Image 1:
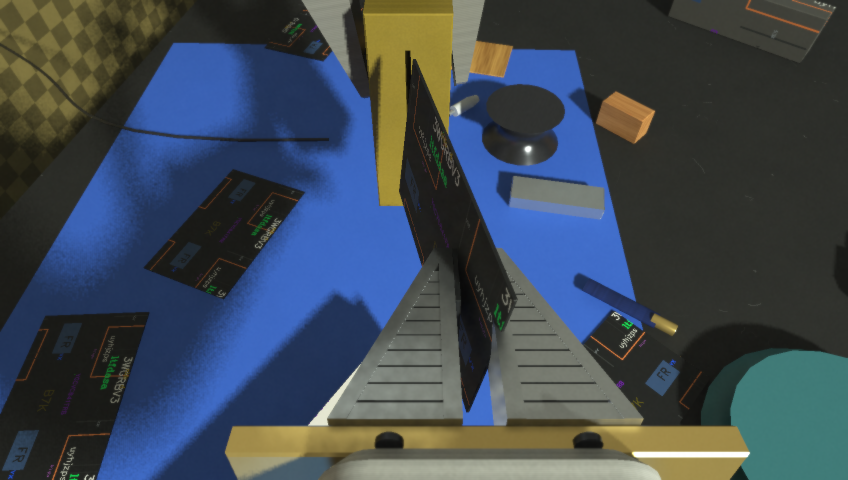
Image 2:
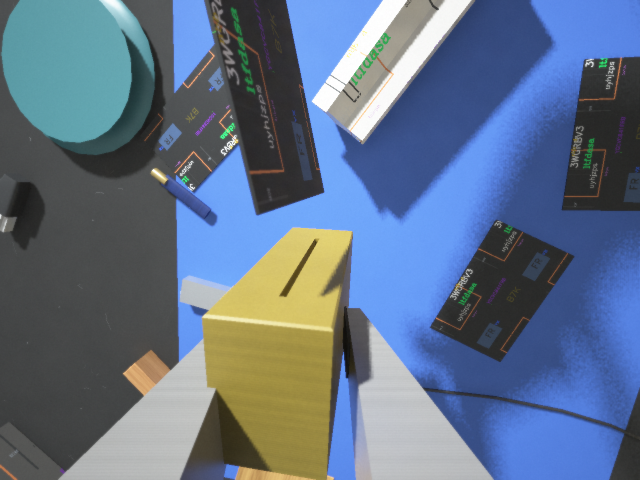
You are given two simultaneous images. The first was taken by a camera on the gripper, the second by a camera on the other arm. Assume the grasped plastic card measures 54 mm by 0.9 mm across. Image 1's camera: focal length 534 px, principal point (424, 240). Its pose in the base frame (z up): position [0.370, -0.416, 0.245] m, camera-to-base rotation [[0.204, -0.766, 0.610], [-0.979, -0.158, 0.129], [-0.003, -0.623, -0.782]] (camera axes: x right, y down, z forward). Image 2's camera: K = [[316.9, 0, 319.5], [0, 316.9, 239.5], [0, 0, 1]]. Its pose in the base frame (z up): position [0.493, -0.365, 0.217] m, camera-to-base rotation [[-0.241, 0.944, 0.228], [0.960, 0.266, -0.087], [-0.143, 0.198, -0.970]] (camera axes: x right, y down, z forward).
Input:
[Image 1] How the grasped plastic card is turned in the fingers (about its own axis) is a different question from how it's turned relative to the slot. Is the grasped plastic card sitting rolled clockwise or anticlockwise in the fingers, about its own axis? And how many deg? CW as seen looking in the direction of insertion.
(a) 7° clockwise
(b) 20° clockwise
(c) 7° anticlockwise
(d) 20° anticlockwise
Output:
a

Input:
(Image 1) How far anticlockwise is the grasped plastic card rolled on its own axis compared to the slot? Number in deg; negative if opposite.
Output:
-6

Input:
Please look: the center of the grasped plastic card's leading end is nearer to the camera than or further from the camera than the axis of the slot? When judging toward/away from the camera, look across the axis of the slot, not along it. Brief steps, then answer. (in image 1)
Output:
Image 1: tip at (406, 132), slot at (409, 120)
Image 2: tip at (300, 201), slot at (304, 260)
Let g be the gap along the axis, d the offset away from image 1's camera, and s the offset to the right in image 1
s ≈ -0.9 mm
In image 1 it looks 4.0 mm out along the axis: 0.57 g + 0.82 d = 4.0
In image 2 it looks 16.6 mm out along the axis: 0.94 g + 0.32 d + 0.08 s = 16.6
Solving: g = 21.1 mm, d = -9.8 mm
=> Nearer

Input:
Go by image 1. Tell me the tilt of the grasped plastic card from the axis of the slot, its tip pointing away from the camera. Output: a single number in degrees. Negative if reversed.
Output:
-3

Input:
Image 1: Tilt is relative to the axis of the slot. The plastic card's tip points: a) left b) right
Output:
a

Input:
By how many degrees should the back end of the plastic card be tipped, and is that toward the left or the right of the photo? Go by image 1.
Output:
14°, toward the left.
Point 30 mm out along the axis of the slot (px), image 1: (407, 172)
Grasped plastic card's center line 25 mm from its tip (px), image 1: (424, 184)
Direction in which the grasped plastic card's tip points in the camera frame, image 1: [-0.24, -0.75, 0.61]
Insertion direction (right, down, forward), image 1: [0.00, -0.74, 0.68]
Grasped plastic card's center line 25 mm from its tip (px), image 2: (280, 109)
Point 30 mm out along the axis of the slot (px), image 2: (305, 167)
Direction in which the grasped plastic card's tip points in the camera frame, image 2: [0.20, 0.96, 0.17]
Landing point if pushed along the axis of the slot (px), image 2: (299, 271)
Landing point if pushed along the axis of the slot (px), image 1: (407, 96)
